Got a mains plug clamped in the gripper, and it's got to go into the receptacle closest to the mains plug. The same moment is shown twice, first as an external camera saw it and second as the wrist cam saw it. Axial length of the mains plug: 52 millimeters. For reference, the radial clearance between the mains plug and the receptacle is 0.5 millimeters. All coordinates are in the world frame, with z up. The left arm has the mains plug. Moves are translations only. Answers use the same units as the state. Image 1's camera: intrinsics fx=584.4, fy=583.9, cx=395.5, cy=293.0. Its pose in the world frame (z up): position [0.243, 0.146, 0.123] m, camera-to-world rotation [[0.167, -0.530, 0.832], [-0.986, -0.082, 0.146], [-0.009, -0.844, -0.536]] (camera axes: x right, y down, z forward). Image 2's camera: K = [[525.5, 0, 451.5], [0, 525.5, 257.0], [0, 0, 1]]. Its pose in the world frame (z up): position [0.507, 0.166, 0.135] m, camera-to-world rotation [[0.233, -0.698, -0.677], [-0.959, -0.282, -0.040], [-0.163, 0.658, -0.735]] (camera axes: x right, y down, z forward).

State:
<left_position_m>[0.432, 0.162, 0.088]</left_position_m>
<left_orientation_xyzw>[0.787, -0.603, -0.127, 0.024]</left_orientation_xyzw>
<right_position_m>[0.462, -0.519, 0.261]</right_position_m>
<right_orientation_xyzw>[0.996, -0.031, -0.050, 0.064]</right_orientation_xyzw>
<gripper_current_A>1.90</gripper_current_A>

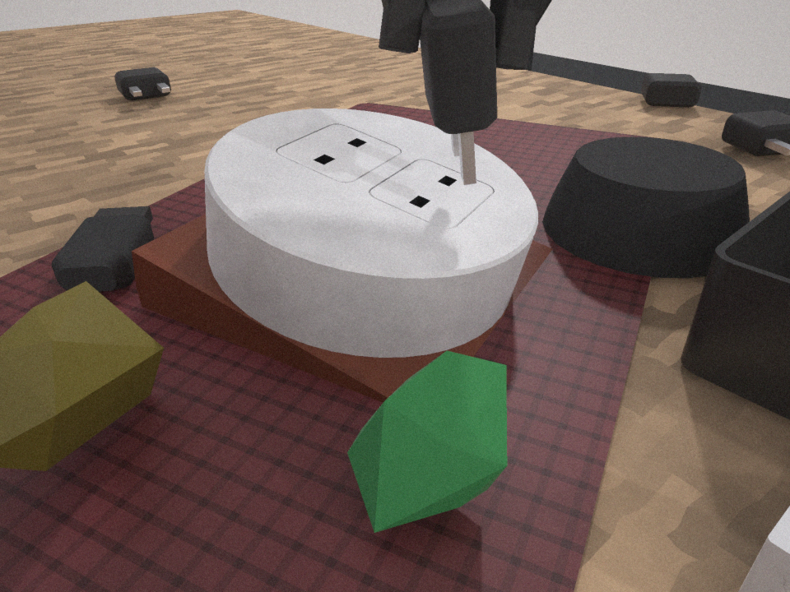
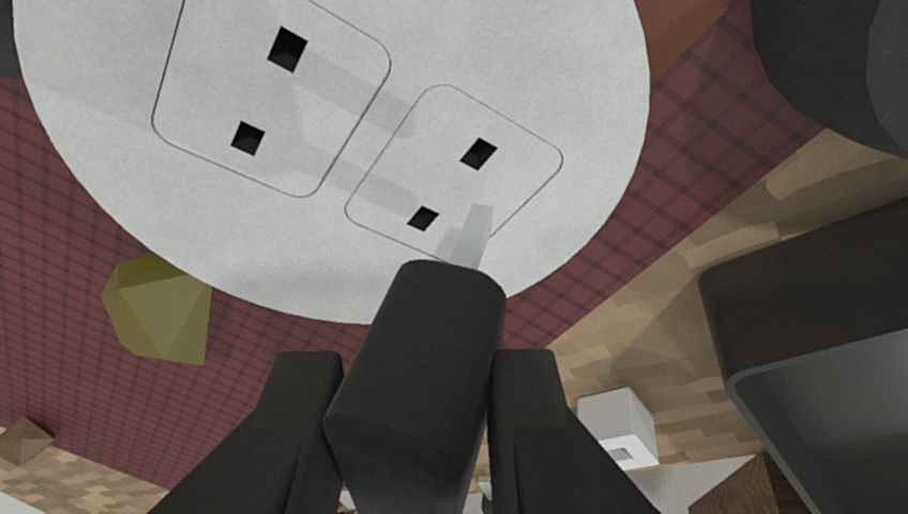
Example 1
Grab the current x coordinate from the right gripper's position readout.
0.462 m

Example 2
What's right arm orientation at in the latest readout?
[0.996, -0.031, -0.050, 0.064]

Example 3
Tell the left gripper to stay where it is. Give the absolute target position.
[0.432, 0.162, 0.088]

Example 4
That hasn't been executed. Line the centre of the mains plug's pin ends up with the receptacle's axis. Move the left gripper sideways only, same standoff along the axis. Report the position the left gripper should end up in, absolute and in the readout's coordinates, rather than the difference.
[0.436, 0.170, 0.090]
